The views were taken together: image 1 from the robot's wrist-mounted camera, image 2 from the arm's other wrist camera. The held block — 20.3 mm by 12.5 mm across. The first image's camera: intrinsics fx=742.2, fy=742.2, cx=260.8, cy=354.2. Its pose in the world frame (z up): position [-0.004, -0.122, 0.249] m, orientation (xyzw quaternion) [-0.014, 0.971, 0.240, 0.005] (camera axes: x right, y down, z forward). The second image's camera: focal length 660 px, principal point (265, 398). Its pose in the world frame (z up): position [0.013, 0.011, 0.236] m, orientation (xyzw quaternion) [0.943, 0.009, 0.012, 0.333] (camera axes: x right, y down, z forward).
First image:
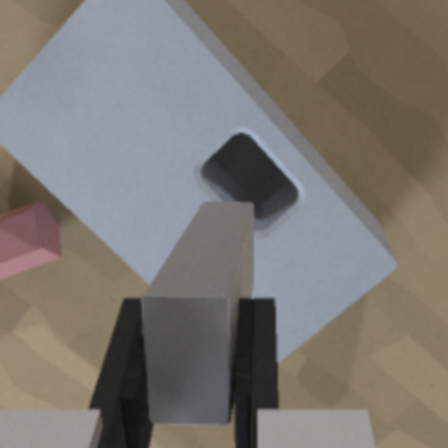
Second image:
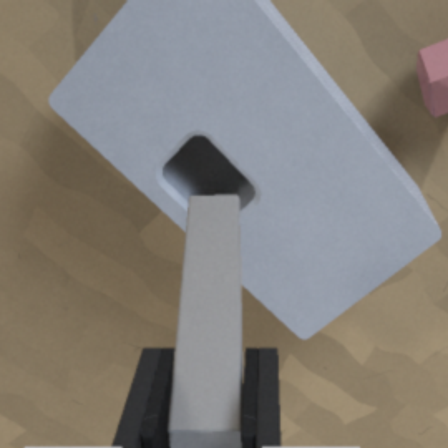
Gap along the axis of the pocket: 40.8 mm
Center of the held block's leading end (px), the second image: (215, 231)
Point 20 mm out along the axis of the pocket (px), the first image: (247, 205)
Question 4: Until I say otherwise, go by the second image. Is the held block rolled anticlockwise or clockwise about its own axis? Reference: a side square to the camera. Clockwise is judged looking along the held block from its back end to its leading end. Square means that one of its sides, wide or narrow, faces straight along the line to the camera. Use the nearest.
Anticlockwise
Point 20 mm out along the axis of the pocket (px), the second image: (205, 211)
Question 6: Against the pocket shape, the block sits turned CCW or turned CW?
CW
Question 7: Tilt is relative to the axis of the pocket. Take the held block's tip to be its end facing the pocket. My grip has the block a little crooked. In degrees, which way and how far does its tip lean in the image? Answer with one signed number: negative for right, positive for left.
2°
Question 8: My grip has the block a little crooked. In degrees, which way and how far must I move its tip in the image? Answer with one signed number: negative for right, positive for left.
-2°
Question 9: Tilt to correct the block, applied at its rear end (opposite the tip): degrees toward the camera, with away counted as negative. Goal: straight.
6°
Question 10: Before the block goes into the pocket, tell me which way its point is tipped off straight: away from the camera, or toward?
Toward
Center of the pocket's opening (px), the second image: (208, 184)
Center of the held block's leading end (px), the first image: (228, 243)
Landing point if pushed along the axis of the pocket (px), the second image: (221, 173)
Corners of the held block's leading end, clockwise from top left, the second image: (188, 195), (239, 194), (241, 264), (194, 264)
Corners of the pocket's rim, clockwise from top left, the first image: (194, 173), (241, 127), (304, 197), (257, 238)
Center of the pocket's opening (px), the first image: (249, 185)
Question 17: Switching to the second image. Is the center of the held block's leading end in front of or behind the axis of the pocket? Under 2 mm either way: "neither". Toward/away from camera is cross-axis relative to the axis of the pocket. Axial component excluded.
In front
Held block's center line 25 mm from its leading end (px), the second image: (214, 289)
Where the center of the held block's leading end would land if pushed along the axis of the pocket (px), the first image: (236, 197)
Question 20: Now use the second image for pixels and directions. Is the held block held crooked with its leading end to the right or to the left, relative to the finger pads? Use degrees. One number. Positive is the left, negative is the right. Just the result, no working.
2
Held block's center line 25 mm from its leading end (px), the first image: (219, 270)
